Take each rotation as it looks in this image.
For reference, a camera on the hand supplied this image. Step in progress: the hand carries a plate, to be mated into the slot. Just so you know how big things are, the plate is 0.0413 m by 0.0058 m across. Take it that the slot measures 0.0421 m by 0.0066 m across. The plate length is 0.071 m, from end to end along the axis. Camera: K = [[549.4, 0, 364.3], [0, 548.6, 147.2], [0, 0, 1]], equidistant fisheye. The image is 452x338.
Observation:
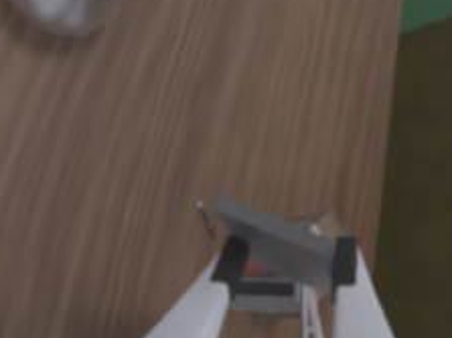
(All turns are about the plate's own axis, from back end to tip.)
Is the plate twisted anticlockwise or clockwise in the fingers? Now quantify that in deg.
22 deg clockwise
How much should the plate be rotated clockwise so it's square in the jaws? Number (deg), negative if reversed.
-22
